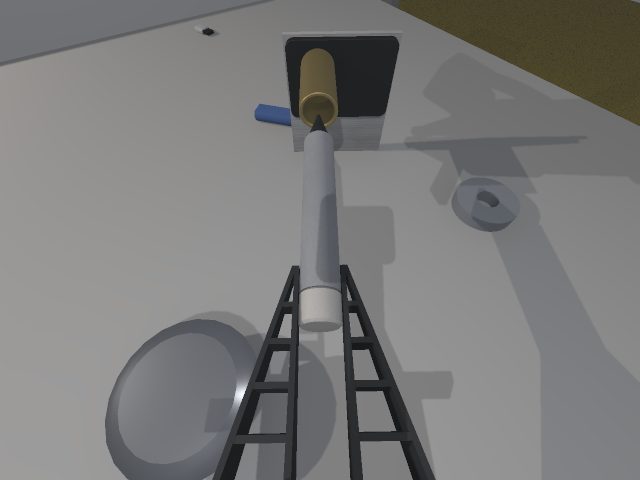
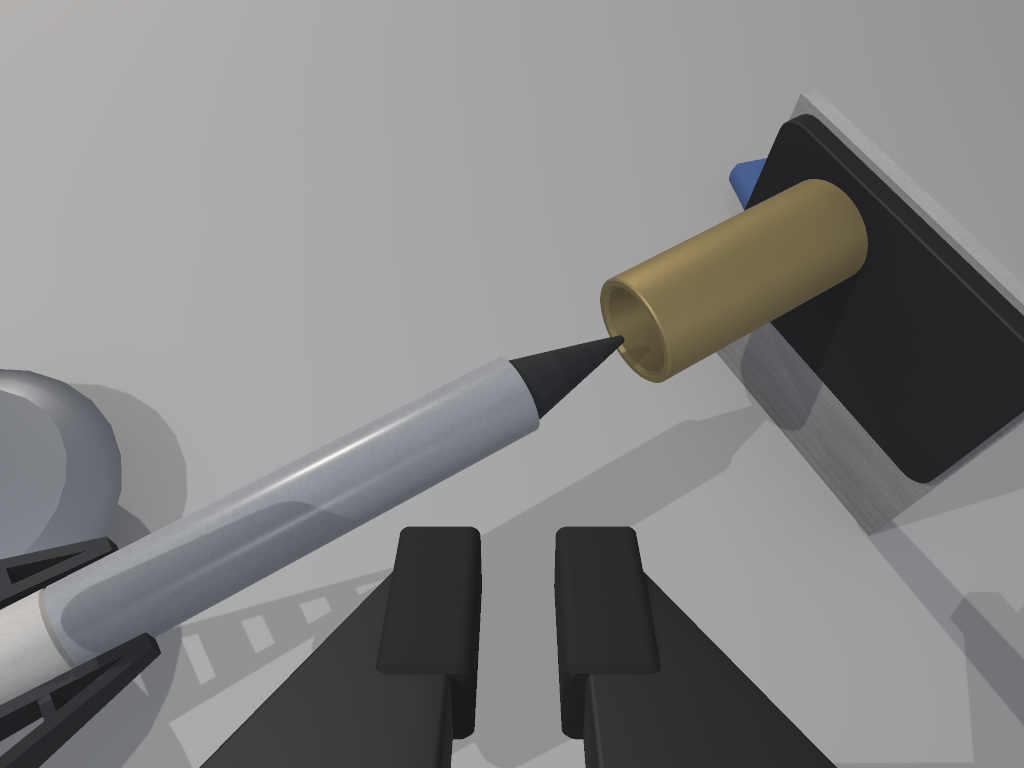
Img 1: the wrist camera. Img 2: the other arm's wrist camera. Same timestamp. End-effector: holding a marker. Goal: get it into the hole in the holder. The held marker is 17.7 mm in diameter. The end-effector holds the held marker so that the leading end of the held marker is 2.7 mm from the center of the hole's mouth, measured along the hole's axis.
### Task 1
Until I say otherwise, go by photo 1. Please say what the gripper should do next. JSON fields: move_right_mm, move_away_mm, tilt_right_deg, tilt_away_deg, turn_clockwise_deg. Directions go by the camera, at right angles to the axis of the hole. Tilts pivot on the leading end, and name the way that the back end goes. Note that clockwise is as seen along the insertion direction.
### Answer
{"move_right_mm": 0.1, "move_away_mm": -0.7, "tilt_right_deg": 0, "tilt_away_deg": 0, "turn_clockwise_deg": 0}
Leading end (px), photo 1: [318, 115]
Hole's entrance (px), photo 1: [318, 112]
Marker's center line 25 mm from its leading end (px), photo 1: [318, 140]
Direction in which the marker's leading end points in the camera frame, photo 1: [-0.01, -0.84, 0.54]
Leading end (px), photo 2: [622, 338]
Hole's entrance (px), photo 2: [632, 332]
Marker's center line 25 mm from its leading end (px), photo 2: [528, 387]
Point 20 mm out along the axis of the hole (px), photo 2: [558, 371]
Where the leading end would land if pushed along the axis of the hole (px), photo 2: [632, 333]
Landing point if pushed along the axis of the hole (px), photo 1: [318, 113]
